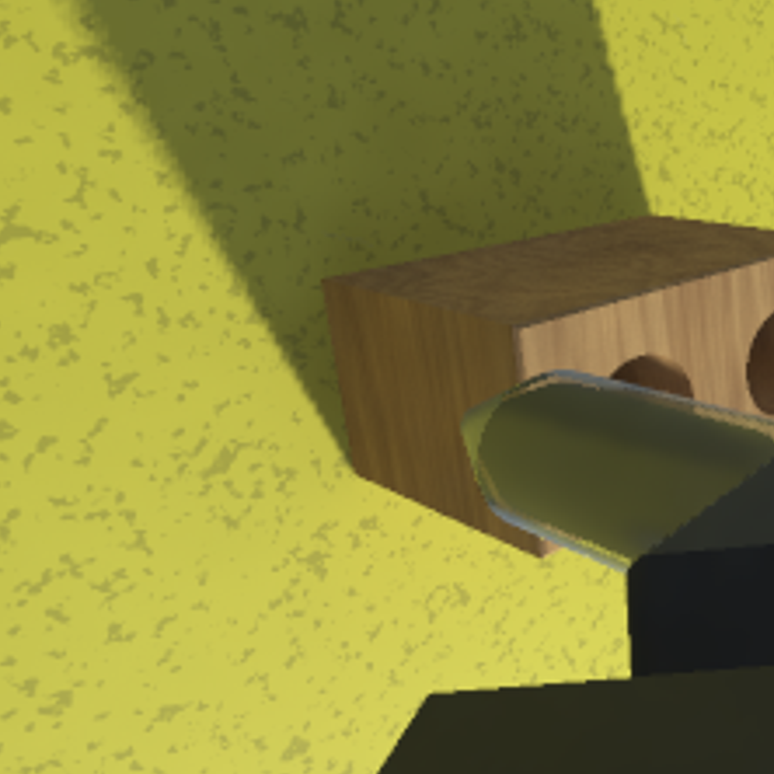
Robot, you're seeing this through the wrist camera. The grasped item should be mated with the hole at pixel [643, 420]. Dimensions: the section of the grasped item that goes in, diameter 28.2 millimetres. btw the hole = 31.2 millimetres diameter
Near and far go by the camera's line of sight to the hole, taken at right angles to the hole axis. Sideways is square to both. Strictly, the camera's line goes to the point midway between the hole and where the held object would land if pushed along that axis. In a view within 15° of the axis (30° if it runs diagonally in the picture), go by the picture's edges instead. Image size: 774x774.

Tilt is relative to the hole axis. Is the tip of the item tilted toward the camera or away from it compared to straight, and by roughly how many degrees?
Away from the camera, 3.4°
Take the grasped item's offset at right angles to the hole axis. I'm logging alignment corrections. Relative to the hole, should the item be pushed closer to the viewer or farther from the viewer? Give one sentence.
It should be pushed farther from the viewer.
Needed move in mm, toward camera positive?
-42.3 mm
